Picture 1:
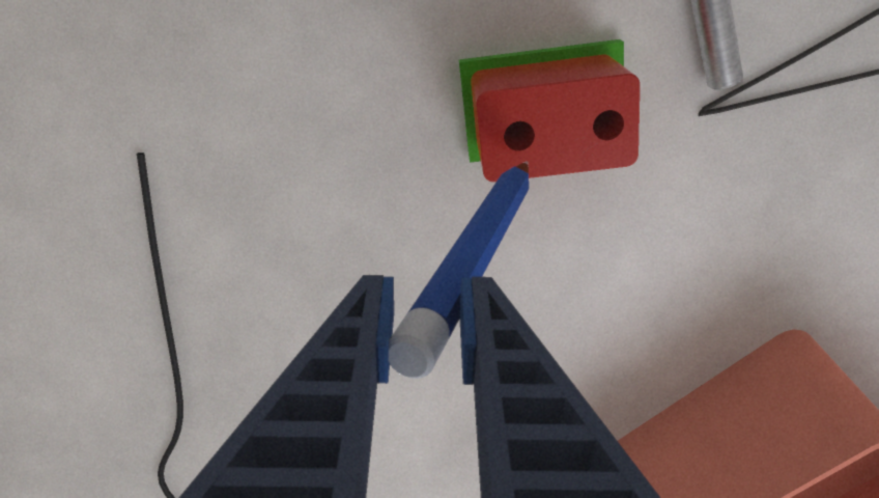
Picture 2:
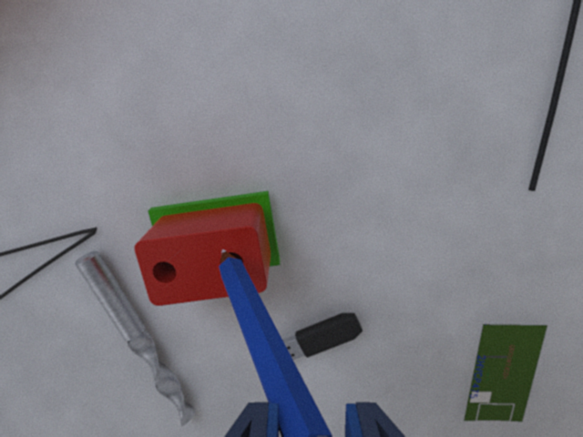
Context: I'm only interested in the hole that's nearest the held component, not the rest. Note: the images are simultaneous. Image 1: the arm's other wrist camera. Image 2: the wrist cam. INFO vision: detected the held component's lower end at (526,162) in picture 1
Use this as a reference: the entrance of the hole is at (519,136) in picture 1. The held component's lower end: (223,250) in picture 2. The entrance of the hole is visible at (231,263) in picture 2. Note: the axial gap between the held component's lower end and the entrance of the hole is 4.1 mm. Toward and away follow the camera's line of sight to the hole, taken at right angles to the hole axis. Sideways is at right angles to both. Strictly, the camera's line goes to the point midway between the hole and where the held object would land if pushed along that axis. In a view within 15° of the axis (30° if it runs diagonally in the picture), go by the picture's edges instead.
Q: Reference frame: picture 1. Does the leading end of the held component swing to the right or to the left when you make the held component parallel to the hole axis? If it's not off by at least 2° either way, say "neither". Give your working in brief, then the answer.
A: Leading end at (526,162)
50 mm back along its center line: (489,223)
If it were straight, that would be at (552,227)
The difference has a component of 56.6 px to the left
At about 3.9 px/mm, that's 56.6 / 3.9 = 14.5 mm
Its tail end leans asin(14.5 / 50) = 17° that way, so its leading end points to the right
So: Left
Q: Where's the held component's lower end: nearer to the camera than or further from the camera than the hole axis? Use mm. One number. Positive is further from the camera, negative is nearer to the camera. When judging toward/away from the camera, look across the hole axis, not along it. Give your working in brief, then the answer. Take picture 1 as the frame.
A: Picture 1: leading end at (526,162), hole at (519,136)
Picture 2: leading end at (223,250), hole at (231,263)
Let g be the gap along the axis, d the offset away from picture 1's camera, and s the offset to the right in picture 1
s ≈ -0.9 mm
In picture 1 it looks 8.8 mm out along the axis: 0.32 g + 0.95 d + 0.01 s = 8.8
In picture 2 it looks -3.8 mm out along the axis: 0.45 g - 0.64 d + 0.62 s = -3.8
Solving: g = 4.0 mm, d = 7.9 mm
So: +7.9
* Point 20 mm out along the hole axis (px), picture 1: (527,156)
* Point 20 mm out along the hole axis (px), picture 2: (224,286)
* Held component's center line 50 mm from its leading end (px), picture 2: (251,314)
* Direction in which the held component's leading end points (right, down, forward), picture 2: [-0.32, -0.30, 0.90]
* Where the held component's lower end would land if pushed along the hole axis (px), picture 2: (224,246)
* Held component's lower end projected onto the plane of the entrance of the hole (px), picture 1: (525,158)
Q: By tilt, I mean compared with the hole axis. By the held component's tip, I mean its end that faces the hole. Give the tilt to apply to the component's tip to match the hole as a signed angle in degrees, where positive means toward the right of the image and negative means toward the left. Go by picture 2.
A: +17°
